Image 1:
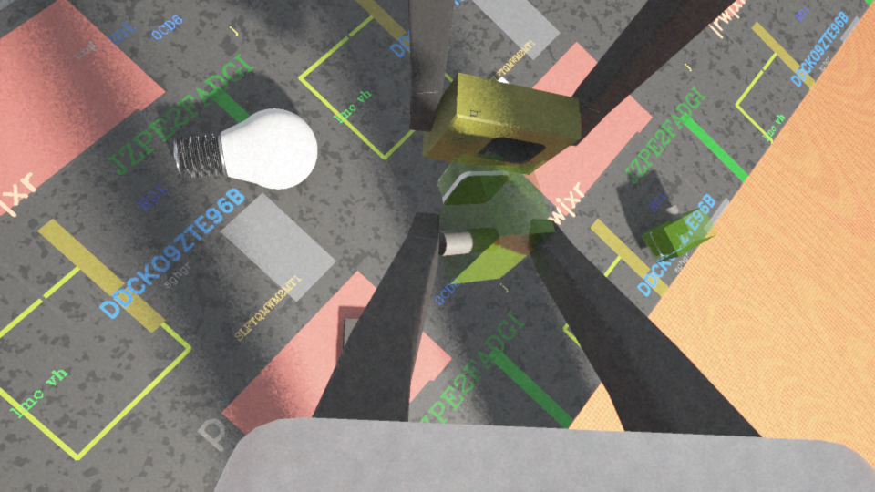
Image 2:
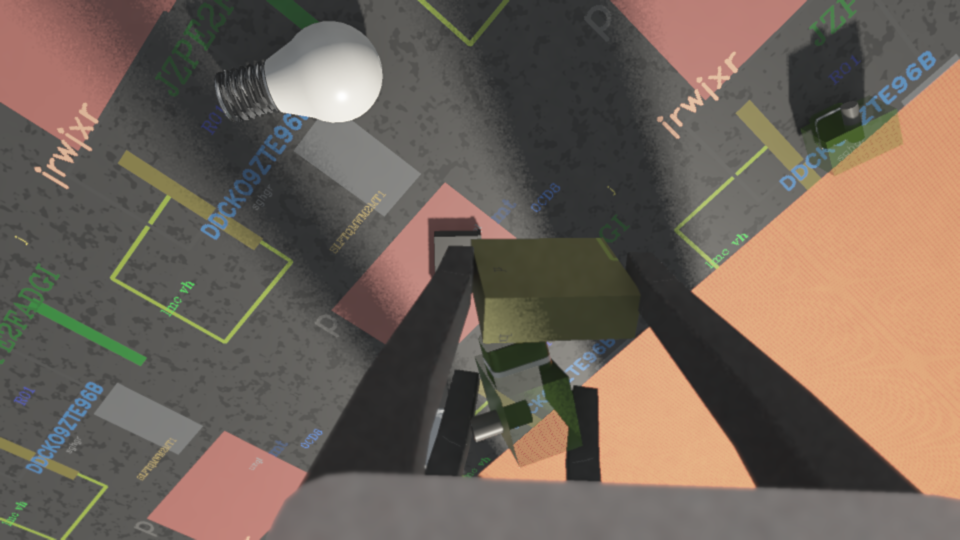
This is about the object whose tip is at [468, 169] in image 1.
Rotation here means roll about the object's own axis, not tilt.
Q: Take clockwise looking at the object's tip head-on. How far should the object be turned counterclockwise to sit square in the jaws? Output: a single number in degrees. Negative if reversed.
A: -22
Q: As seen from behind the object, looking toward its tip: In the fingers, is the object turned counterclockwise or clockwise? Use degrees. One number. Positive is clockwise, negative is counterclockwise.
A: 22
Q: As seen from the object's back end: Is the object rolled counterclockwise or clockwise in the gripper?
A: Clockwise
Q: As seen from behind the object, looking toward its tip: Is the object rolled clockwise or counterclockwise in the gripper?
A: Clockwise
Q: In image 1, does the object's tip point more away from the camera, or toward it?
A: Away
